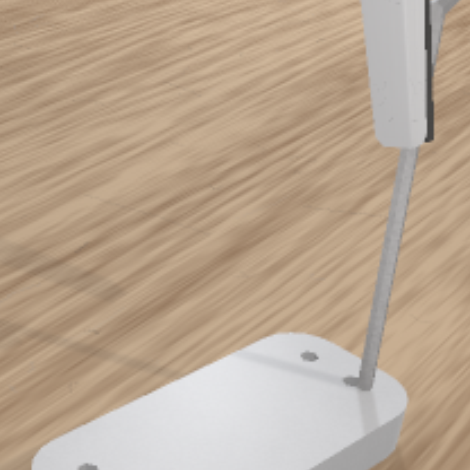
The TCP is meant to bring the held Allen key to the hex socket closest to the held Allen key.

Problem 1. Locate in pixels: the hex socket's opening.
(351,381)
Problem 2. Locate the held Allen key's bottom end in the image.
(364,387)
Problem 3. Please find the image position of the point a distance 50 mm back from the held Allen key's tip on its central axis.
(407,159)
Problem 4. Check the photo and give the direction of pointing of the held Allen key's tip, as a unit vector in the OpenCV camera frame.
[-0.03, 0.78, 0.63]
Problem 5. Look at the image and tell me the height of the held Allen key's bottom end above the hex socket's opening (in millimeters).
0.2 mm
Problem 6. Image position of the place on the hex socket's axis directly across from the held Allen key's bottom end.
(352,380)
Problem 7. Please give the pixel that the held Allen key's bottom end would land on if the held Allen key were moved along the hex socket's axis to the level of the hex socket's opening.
(364,388)
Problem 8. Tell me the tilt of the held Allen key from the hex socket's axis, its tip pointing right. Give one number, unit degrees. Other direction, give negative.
2
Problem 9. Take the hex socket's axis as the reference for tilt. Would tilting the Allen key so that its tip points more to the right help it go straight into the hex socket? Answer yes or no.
no
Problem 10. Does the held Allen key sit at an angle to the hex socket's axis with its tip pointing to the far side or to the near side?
far side
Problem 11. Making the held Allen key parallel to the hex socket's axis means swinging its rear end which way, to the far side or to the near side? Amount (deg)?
far side, 3°
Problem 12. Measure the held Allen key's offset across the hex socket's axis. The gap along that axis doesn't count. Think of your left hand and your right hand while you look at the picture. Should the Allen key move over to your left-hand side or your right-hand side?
It should move over to the left-hand side.
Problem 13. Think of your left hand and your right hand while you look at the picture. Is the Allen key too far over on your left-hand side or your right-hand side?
It's too far over on the right-hand side.
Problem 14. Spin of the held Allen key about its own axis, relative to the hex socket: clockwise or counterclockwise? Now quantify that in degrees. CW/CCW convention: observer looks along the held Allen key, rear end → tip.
Unclear from this view: somewhere between 18° clockwise and 43° counterclockwise. A closer look or another angle would help.
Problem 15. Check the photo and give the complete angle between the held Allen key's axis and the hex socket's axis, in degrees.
3°
